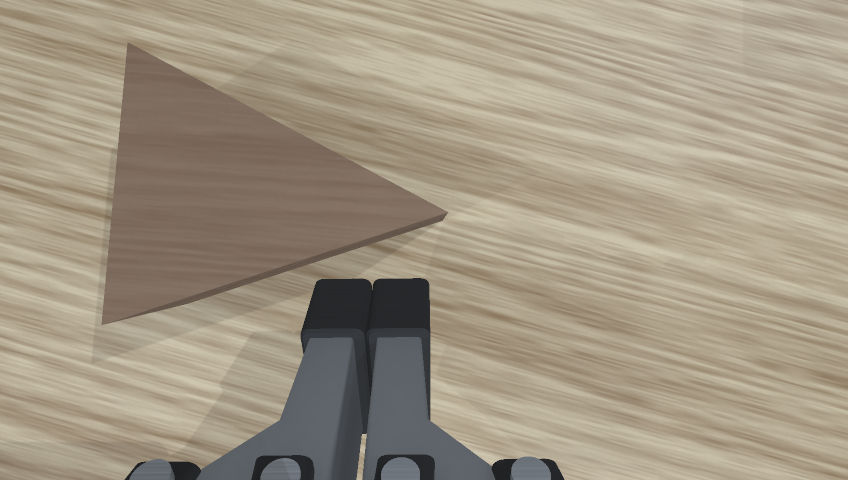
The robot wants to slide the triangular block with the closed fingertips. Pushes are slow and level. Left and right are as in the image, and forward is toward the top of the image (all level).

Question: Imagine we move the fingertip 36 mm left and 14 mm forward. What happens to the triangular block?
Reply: It slides, and turns clockwise by about 20° (seen from above).
